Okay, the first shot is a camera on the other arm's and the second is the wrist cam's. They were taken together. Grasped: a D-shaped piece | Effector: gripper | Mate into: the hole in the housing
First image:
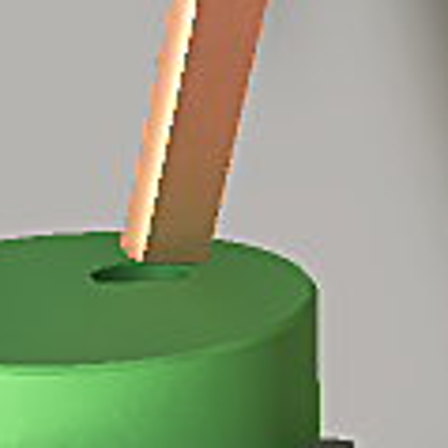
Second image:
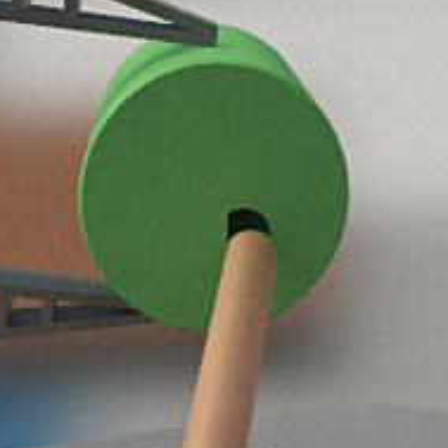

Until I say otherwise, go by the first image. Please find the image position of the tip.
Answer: (163, 252)

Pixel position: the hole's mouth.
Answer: (140, 273)

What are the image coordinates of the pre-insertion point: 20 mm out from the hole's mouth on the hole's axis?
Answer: (130, 80)

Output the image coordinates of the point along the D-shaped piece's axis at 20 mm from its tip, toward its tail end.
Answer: (202, 71)

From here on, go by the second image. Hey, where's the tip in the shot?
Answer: (251, 253)

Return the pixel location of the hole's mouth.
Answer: (243, 236)

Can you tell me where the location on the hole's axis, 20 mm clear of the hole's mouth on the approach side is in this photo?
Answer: (251, 270)

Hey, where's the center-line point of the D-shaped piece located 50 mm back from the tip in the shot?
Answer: (217, 429)

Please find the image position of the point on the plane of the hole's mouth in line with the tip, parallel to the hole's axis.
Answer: (251, 250)

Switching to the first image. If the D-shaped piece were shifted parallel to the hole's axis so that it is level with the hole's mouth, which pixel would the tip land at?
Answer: (164, 268)

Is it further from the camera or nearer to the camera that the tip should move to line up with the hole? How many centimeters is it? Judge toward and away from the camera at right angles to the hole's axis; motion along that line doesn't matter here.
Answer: nearer, 0.13 cm

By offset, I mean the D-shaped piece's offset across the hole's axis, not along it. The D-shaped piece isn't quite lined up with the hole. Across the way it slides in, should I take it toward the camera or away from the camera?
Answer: toward

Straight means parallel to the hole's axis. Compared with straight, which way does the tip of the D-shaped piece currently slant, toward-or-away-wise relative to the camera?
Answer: Away from the camera

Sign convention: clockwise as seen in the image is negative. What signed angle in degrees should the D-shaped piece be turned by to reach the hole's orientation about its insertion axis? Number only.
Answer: -25

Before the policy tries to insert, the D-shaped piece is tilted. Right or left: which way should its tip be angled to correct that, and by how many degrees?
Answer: Right, 13 degrees

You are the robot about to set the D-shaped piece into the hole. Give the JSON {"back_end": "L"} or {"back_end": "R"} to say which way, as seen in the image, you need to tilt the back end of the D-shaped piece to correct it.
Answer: {"back_end": "L"}
